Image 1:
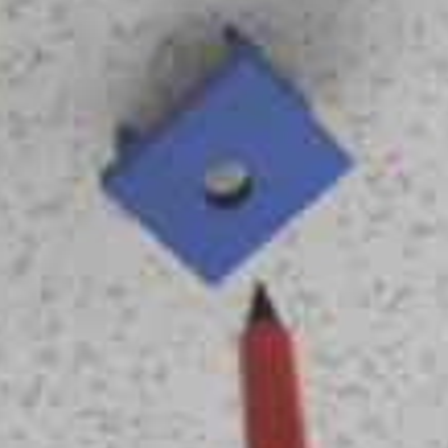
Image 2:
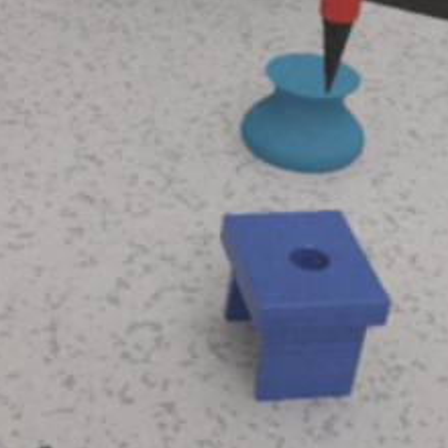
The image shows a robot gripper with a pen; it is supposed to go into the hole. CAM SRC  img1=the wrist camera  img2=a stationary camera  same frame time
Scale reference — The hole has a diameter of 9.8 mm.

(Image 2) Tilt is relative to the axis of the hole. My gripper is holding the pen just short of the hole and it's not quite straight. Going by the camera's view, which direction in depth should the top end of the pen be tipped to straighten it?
Away from the camera
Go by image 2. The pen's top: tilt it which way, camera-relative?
Away from the camera.
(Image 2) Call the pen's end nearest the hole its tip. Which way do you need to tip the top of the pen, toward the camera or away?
away
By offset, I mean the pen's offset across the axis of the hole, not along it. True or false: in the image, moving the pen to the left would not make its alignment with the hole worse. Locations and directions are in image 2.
False
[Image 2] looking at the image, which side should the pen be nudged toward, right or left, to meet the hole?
right
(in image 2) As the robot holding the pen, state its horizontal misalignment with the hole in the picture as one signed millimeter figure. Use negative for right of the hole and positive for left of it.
+3.1 mm
